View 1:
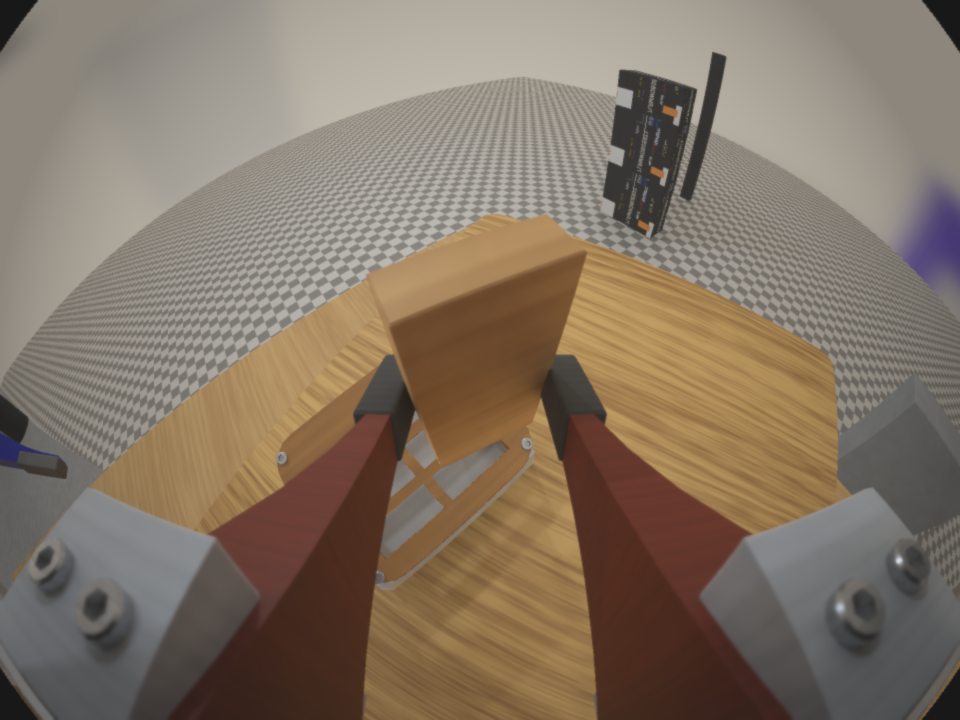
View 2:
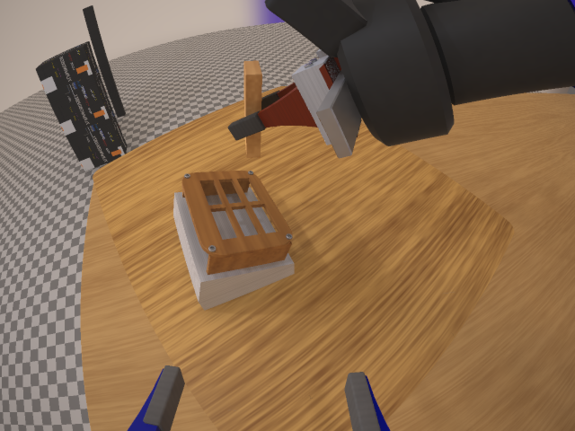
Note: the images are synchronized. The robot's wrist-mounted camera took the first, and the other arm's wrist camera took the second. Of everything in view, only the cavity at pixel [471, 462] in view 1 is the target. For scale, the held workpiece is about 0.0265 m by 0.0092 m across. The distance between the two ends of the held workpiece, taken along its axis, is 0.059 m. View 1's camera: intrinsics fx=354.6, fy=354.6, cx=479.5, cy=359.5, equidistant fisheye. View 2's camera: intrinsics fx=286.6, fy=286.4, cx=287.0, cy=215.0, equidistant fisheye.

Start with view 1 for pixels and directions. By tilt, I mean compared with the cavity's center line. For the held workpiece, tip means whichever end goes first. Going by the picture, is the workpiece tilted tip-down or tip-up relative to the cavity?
tip-down
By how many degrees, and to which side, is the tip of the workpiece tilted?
10.5° to the right
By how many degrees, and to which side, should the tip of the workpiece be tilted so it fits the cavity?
10.5° to the left
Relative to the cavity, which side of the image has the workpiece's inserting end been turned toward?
Right
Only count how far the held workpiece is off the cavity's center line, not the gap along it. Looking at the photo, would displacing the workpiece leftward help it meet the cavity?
No
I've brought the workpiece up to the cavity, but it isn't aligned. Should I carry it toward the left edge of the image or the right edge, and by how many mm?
The right edge, 4.1 mm
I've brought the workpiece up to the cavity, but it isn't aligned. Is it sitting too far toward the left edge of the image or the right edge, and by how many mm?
The left edge, 4.1 mm
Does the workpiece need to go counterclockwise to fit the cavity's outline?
Yes
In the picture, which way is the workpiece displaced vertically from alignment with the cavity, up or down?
Up
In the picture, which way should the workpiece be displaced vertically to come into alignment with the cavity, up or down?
Down
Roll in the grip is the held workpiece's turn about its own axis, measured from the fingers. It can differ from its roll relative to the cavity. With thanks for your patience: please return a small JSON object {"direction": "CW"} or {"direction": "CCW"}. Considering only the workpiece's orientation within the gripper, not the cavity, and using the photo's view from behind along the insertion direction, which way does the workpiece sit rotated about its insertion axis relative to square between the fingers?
{"direction": "CCW"}
